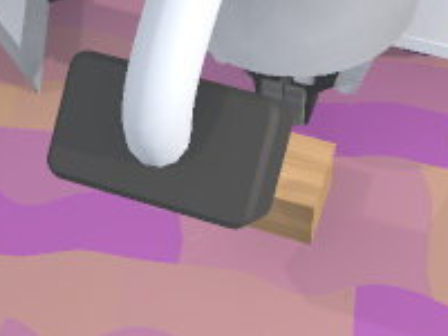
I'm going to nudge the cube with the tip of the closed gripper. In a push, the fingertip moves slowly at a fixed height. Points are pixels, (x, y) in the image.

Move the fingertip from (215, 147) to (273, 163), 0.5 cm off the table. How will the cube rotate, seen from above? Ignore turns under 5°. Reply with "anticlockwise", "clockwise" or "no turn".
clockwise
